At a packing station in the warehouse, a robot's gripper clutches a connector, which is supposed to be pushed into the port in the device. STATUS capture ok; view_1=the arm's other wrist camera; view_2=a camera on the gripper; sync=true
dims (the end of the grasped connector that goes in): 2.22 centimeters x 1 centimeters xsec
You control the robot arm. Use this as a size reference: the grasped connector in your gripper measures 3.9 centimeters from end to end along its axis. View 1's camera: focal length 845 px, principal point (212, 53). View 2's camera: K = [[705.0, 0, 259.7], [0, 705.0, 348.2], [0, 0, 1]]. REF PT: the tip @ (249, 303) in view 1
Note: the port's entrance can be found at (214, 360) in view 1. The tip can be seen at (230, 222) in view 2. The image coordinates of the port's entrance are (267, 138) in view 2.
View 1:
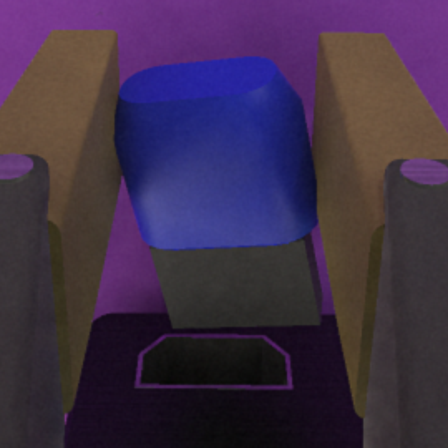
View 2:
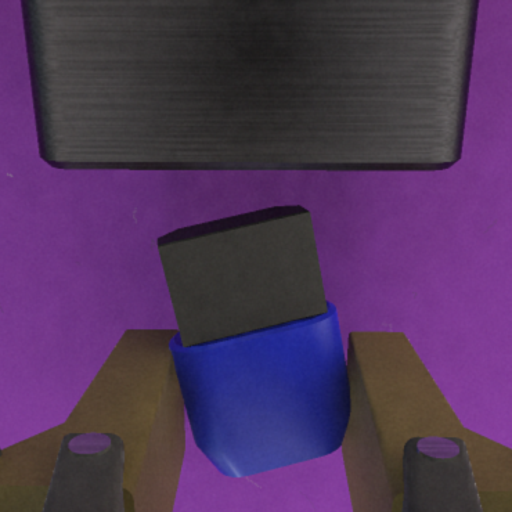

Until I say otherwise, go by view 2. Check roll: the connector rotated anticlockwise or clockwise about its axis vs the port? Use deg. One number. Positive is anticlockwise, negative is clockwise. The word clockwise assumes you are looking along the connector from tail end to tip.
-10
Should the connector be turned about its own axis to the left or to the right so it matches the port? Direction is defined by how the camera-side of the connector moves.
left
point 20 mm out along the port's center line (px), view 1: (214, 255)
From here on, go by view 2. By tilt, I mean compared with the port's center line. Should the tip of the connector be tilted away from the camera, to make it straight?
No
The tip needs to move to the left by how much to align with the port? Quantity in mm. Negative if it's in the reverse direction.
-5.4
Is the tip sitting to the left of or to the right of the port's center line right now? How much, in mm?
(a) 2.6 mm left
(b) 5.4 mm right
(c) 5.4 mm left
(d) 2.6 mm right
c
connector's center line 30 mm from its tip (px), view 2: (269, 402)
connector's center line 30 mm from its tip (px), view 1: (210, 136)
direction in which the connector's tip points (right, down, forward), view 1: [0.20, 0.89, 0.42]
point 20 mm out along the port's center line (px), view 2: (266, 272)
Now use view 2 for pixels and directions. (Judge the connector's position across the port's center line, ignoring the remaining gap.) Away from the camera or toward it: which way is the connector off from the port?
toward
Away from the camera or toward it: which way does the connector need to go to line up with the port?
away
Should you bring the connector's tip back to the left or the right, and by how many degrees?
The right, 11°
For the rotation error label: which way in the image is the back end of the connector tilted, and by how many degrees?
Right, 11°
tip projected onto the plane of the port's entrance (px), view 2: (228, 138)
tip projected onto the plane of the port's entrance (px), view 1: (248, 365)
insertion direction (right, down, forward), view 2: [0.00, -0.91, -0.41]
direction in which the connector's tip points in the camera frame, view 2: [-0.20, -0.92, -0.35]
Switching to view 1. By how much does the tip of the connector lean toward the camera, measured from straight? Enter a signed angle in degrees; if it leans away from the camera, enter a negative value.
-3°
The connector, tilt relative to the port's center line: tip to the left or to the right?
right
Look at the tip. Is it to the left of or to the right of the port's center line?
right
